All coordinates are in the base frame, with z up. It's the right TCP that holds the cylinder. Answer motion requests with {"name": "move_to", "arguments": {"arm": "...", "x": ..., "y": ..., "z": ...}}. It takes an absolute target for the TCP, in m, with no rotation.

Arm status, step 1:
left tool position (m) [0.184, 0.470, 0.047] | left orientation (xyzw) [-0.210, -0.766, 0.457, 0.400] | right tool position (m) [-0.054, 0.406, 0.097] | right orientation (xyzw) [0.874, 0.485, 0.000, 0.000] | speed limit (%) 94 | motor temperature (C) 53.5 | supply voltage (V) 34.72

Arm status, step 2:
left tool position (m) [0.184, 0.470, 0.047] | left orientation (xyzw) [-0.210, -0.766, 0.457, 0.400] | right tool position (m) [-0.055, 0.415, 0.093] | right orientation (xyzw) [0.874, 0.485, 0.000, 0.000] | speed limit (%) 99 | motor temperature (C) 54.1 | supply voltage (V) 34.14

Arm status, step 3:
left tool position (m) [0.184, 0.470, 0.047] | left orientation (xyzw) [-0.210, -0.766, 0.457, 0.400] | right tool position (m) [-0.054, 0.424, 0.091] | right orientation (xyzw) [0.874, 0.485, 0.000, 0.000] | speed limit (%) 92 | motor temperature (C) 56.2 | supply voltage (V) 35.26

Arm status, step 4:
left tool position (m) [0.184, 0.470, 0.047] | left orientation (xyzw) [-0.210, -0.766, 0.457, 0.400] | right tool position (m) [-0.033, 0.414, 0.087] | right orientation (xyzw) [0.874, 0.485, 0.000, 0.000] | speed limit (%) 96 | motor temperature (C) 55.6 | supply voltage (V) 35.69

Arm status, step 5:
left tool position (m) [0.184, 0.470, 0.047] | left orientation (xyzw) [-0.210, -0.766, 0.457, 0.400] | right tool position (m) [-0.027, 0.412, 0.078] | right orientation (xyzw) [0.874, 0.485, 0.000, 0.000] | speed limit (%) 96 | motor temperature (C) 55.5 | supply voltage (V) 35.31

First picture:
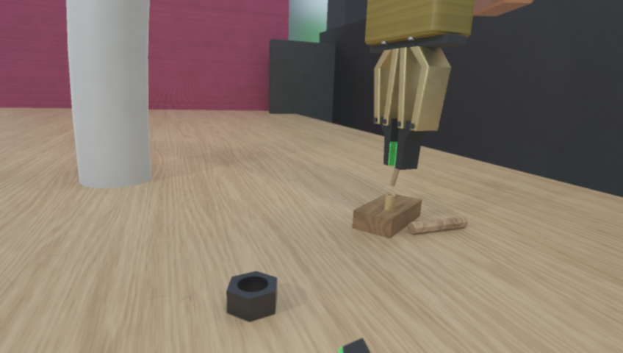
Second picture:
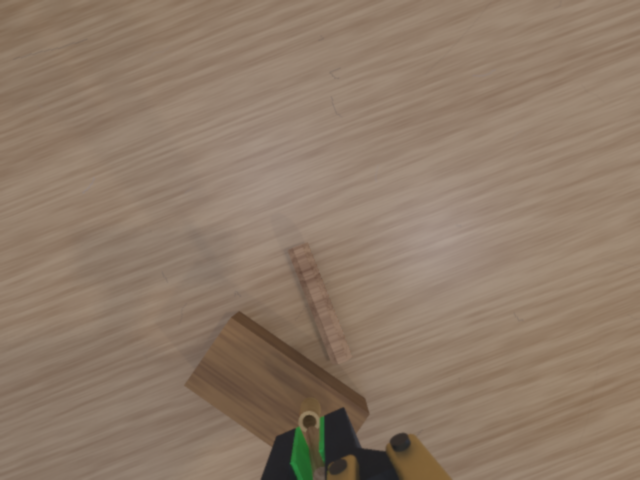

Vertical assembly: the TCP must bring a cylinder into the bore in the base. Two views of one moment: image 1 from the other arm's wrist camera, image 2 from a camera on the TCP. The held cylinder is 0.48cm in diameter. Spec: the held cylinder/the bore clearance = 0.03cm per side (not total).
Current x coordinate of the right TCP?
-0.027 m
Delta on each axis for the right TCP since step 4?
[0.006, -0.002, -0.009]
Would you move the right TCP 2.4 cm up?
{"name": "move_to", "arguments": {"arm": "right", "x": -0.027, "y": 0.412, "z": 0.102}}
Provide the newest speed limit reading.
96%
